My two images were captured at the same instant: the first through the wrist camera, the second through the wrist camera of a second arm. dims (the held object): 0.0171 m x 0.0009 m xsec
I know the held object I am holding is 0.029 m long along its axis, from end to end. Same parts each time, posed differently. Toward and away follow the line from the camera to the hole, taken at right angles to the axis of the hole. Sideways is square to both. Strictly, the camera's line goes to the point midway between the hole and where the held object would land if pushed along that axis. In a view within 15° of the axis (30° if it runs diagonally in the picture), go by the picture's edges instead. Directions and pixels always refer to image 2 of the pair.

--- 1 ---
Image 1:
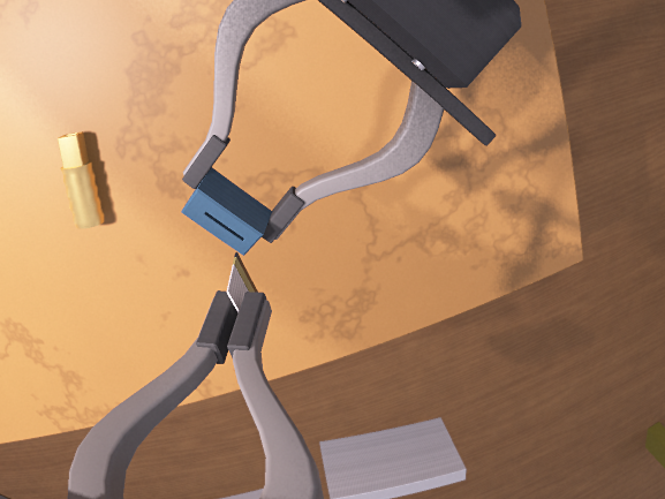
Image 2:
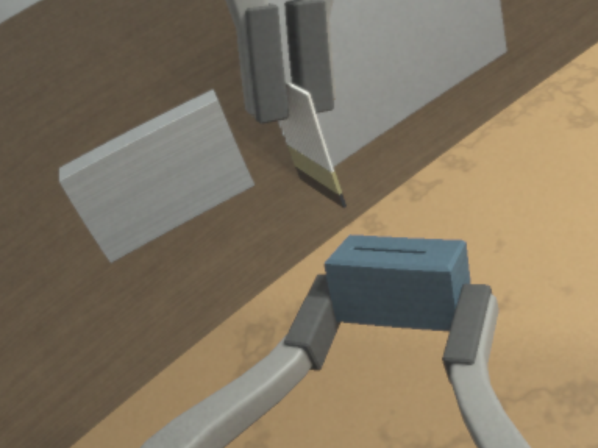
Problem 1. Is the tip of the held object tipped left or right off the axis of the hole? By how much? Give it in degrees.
Right, 8.2°
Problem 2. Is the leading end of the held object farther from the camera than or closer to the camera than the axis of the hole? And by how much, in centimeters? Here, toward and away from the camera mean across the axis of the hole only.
Farther, 0.70 cm
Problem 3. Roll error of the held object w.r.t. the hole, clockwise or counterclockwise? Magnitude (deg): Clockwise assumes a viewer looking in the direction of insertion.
Clockwise, 30.1°
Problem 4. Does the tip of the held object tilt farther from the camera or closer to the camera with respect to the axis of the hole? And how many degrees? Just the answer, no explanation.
Farther, 18.8°
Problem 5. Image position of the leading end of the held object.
x=322, y=192
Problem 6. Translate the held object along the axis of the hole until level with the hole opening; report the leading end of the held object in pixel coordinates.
x=331, y=244

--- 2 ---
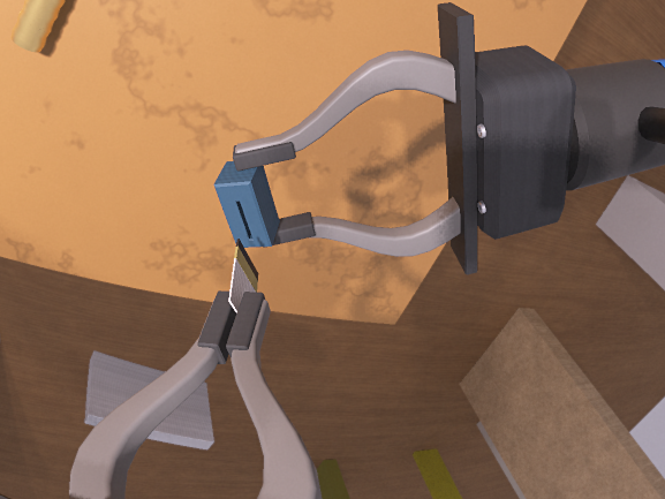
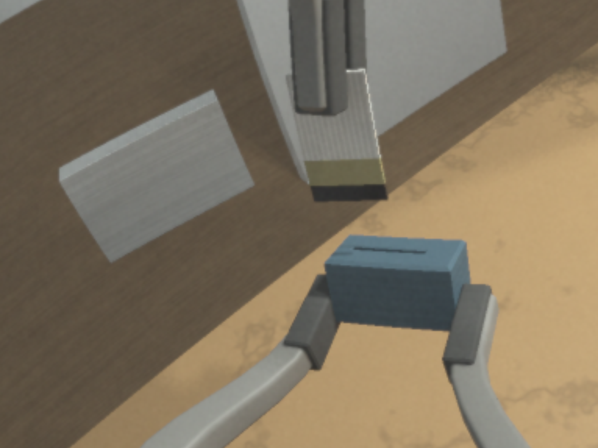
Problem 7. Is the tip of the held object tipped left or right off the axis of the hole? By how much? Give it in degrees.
Right, 4.2°
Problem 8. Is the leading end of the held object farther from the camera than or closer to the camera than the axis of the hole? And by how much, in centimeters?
Closer, 0.04 cm
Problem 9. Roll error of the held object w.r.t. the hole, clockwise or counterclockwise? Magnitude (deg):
Counterclockwise, 6.8°
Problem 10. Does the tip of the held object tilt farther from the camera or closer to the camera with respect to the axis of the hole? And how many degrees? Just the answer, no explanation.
Farther, 9.1°
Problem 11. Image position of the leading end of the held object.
x=350, y=200
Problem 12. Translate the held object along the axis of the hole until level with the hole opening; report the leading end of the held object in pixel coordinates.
x=359, y=254
